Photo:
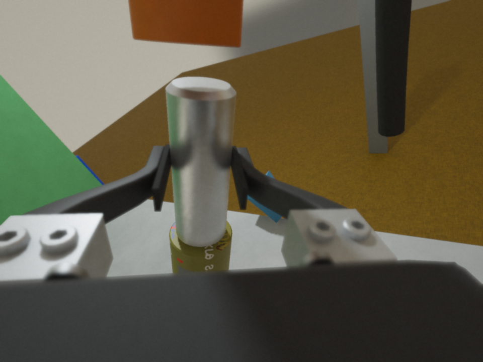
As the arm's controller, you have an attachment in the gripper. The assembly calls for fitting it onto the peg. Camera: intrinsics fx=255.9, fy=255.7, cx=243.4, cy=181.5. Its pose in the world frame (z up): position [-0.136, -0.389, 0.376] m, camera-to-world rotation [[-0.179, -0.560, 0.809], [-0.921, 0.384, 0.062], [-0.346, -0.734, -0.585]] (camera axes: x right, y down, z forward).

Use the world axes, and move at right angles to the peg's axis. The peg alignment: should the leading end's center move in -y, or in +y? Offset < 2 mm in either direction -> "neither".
-y

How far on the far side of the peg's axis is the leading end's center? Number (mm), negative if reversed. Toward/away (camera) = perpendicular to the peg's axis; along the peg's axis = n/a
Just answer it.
-4.0

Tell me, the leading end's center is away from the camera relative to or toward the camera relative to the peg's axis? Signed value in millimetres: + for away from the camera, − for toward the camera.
-4.0

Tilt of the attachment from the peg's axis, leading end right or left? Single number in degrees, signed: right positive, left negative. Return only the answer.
1

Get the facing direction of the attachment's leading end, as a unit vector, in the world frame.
[-0.09, 0.43, -0.90]

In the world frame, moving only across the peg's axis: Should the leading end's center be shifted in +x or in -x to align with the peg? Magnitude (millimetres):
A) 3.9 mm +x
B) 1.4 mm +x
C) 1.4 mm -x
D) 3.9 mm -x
A

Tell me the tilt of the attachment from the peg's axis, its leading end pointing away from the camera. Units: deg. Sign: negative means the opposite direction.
-5

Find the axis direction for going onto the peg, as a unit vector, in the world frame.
[0.00, 0.44, -0.90]
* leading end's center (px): (189, 43)
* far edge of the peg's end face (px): (201, 77)
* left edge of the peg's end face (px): (171, 81)
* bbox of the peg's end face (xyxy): [171, 76, 230, 91]
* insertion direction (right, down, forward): [-0.09, 0.83, 0.55]
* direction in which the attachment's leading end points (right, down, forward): [-0.07, 0.88, 0.48]
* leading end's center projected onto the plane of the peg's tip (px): (189, 86)
